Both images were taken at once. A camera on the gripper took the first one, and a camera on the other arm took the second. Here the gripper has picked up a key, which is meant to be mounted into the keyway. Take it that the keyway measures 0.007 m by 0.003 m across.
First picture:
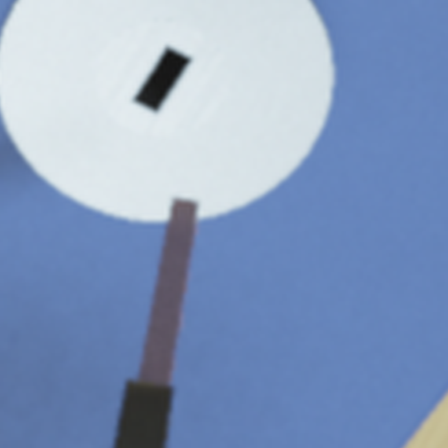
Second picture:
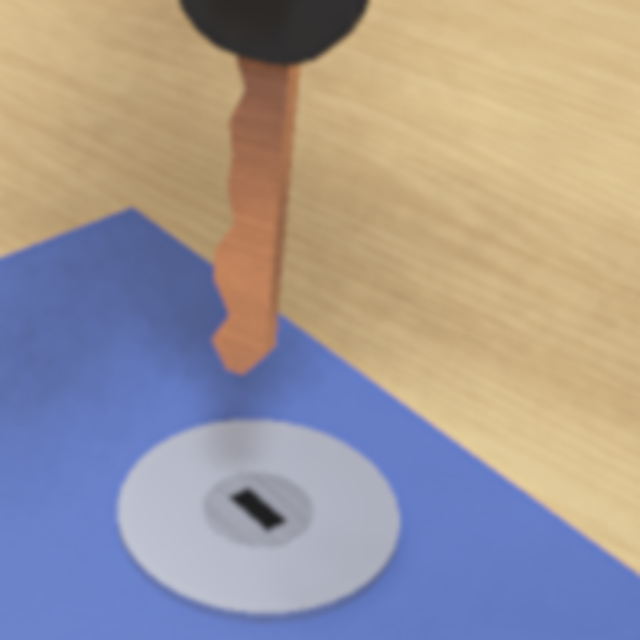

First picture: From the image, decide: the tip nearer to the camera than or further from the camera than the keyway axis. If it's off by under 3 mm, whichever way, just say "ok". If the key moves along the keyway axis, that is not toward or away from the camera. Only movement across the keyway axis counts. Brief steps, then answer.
The first picture: tip at (184, 211), keyway at (162, 79)
The second picture: tip at (240, 366), keyway at (257, 509)
Let g be the gap along the axis, d the offset away from the first picture's camera, and s the offset to the right in the first picture
s ≈ 2.1 mm
In the first picture it looks 11.4 mm out along the axis: 0.46 g + 0.89 d - 0.01 s = 11.4
In the second picture it looks 14.4 mm out along the axis: 0.73 g + 0.23 d - 0.64 s = 14.4
Solving: g = 20.9 mm, d = 2.0 mm
=> ok

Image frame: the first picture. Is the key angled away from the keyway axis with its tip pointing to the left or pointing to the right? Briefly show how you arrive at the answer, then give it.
Tip at (184, 211)
30 mm back along its center line: (149, 416)
If it were straight, that would be at (184, 416)
The difference has a component of 35.4 px to the left
At about 13.53 px/mm, that's 35.4 / 13.53 = 2.6 mm
Its rear end leans asin(2.6 / 30) = 5° that way, so its tip points to the right
=> right

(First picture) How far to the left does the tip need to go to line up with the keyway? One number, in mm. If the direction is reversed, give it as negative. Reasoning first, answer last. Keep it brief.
Tip at (184, 211), keyway at (162, 79)
Gap along the axis ≈ 20.9 mm
Pushed straight in, it lands at (185, 98)
Its miss has a component of 23.0 px to the right
Scale that way ≈ 10.76 px/mm
Offset = 23.0 / 10.76 = 2.1 mm
=> +2.1

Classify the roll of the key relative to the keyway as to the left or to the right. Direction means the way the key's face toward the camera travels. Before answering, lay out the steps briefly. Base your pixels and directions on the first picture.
Across its tip, its midline runs from (171, 209) to (198, 213)
Matched to the keyway, that would run from (172, 205) to (196, 218)
So it's rolled about 24° to the left
=> left
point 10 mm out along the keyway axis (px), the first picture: (161, 130)
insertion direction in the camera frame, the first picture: [0.17, -0.47, 0.87]
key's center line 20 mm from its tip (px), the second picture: (253, 188)
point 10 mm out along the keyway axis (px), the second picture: (261, 440)
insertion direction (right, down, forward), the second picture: [0.02, 0.79, 0.62]
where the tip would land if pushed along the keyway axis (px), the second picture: (233, 515)
